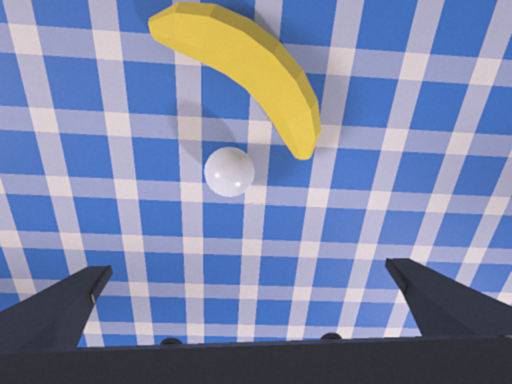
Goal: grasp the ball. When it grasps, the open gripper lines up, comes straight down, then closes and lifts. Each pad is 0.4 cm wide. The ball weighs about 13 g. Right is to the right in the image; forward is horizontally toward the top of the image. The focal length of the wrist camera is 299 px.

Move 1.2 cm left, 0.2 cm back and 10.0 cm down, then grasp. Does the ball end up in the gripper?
Yes
